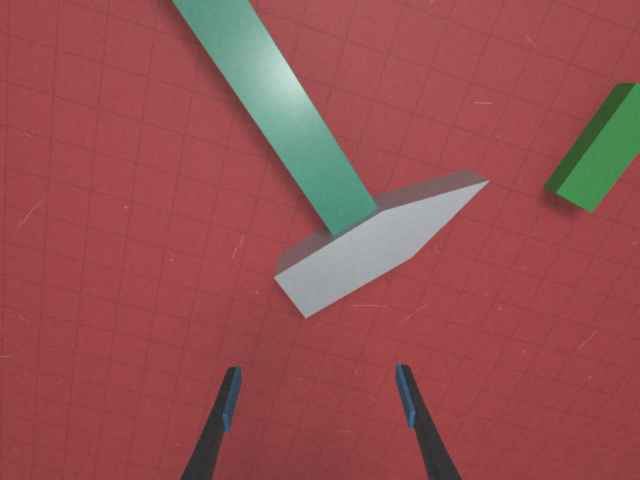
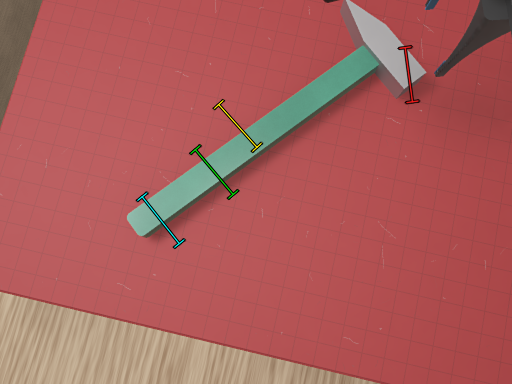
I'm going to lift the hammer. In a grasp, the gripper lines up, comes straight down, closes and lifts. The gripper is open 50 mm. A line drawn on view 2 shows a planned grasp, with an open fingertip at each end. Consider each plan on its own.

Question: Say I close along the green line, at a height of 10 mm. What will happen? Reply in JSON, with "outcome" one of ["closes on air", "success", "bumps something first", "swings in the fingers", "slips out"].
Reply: {"outcome": "swings in the fingers"}

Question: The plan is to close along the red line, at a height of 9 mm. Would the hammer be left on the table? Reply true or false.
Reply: true
